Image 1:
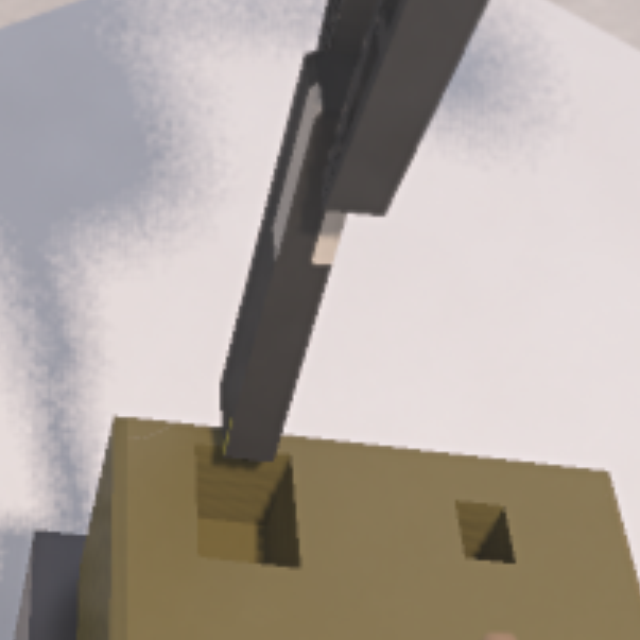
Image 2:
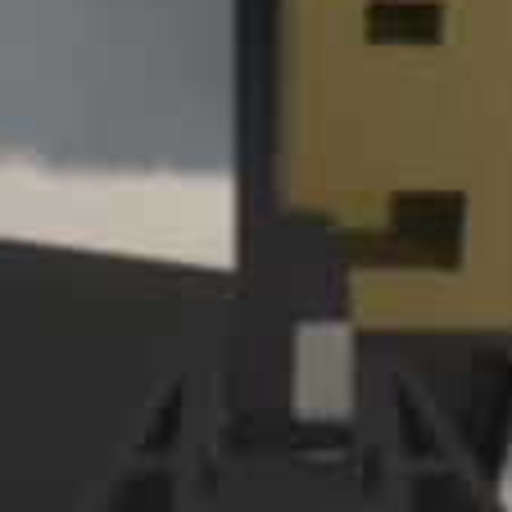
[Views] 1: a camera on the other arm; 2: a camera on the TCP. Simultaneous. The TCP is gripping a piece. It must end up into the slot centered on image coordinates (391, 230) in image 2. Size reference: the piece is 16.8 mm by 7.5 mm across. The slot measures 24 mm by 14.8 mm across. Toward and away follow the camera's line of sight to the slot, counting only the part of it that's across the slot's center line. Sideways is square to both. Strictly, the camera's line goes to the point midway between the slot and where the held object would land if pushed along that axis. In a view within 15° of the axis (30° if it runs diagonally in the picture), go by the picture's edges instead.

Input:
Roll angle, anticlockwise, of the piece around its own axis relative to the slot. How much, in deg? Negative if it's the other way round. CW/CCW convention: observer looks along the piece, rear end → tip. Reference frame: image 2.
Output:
0.0
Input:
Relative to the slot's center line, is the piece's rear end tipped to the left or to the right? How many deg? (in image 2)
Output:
2.5° left
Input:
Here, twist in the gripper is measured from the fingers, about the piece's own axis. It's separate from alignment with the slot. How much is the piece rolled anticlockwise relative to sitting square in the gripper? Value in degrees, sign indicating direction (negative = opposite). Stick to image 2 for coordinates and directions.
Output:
0.0
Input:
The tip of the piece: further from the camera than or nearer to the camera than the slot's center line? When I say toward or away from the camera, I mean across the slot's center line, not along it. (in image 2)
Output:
Nearer
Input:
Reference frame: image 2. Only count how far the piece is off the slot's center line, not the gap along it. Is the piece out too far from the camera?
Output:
No
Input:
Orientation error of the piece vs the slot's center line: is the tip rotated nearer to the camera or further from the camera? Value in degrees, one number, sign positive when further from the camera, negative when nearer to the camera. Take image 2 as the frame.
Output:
-0.4
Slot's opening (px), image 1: [246, 504]
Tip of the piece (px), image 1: [244, 428]
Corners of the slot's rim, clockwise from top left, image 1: [194, 443], [291, 454], [301, 569], [198, 557]
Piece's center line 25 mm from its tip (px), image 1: [281, 295]
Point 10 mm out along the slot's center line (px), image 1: [261, 455]
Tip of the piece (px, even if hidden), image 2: [296, 230]
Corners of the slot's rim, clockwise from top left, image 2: [320, 188], [467, 190], [460, 271], [317, 269]
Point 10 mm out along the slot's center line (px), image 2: [396, 257]
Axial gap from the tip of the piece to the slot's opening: 1 mm
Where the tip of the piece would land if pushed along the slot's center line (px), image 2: [296, 228]
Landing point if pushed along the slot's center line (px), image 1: [243, 432]
